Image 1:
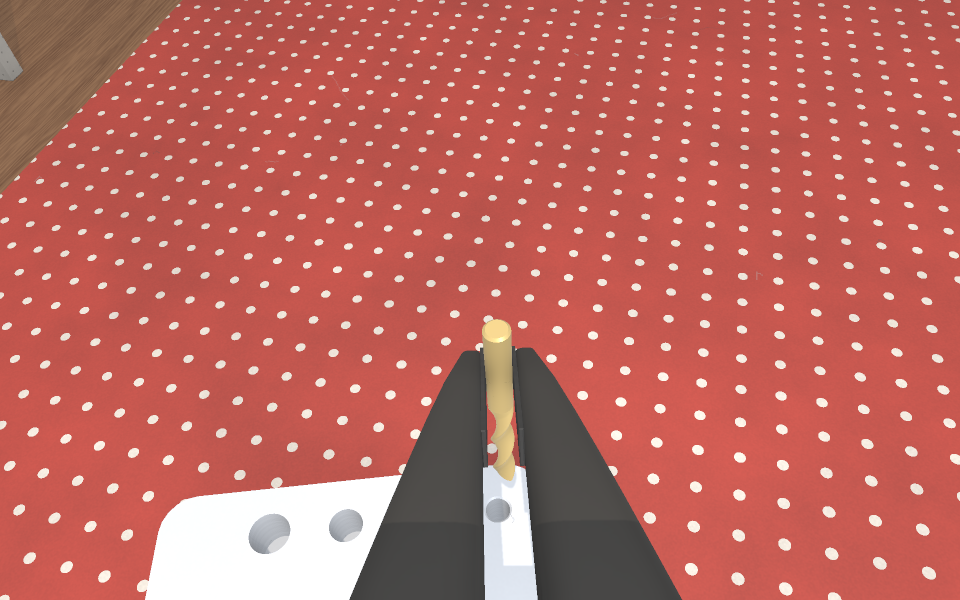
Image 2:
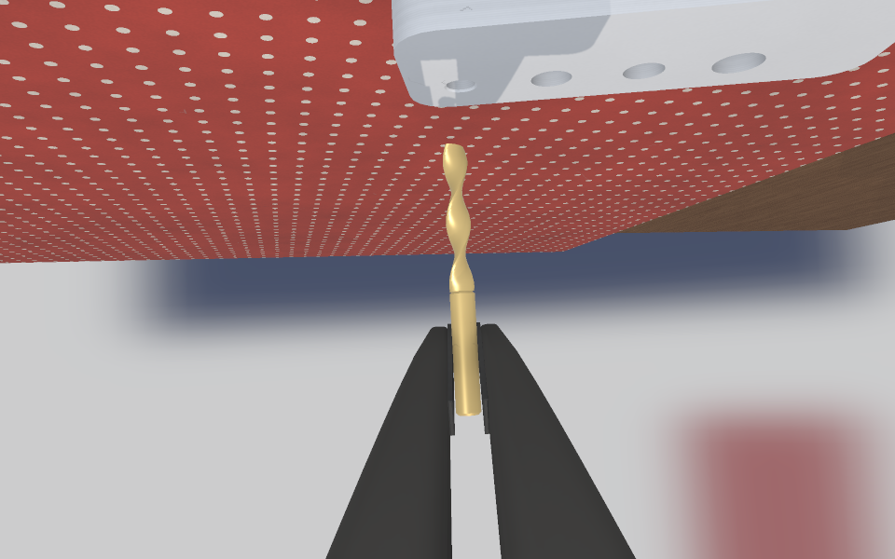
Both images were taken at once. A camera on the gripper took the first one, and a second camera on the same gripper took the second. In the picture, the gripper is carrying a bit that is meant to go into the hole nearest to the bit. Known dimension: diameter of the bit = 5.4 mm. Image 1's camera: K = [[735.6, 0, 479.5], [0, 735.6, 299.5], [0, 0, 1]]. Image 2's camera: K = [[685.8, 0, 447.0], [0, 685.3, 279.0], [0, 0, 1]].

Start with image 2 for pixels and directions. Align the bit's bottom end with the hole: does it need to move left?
No
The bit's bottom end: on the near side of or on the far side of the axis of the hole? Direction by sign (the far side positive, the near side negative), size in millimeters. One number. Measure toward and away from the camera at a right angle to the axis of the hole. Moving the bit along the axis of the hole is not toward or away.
4.1
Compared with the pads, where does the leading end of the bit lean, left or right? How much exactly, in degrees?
0 degrees
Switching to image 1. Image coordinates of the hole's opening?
[497, 509]
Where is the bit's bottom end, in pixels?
[504, 472]
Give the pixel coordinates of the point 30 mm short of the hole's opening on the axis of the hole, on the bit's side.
[493, 453]
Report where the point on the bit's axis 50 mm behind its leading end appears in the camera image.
[497, 355]
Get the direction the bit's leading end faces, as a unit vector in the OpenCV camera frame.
[0.05, 0.64, 0.77]
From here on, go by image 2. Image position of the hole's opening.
[460, 86]
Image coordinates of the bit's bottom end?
[454, 146]
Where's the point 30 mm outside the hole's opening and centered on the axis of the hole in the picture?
[468, 223]
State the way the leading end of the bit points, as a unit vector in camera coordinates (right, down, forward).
[-0.05, -0.99, 0.09]
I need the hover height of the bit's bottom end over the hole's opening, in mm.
11.9 mm
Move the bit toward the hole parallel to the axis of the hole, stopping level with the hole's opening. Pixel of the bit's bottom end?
[451, 93]
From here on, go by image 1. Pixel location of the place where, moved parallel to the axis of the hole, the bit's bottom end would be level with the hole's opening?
[505, 493]
